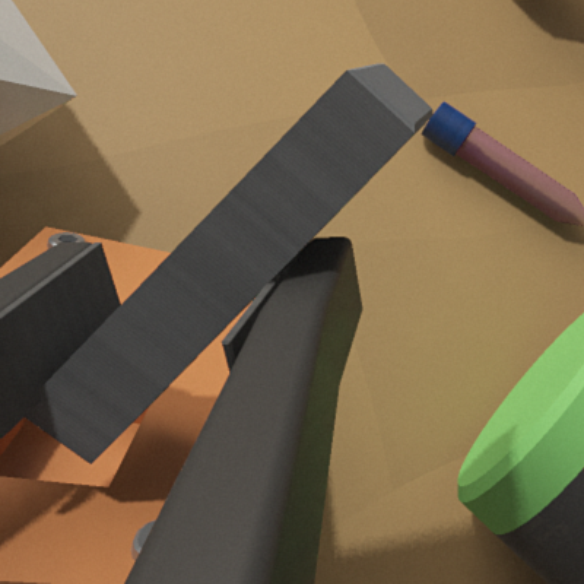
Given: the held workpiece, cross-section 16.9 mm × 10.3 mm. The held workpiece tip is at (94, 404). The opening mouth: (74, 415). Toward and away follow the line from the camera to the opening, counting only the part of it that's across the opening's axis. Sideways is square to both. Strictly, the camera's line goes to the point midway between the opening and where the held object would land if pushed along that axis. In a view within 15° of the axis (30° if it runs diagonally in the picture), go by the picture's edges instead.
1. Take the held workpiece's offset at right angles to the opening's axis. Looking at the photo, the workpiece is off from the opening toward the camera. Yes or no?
Yes
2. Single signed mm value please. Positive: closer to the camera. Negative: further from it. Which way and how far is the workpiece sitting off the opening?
6
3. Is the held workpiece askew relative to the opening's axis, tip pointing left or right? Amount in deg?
24° left
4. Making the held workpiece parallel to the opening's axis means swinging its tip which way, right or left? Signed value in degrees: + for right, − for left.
24
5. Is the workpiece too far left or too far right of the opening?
right
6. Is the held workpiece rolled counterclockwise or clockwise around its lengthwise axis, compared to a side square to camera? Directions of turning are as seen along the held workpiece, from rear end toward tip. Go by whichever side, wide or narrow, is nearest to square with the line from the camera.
clockwise
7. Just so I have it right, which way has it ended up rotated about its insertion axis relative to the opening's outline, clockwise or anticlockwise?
Clockwise
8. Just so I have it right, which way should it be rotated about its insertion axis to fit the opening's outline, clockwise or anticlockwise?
Anticlockwise
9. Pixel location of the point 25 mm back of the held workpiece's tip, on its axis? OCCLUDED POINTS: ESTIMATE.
(223, 272)
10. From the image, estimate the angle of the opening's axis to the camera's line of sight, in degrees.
49
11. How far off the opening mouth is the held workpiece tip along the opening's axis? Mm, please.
7 mm
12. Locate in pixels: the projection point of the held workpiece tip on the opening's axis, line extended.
(85, 373)
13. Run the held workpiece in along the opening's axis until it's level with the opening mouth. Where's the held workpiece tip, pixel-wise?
(83, 448)
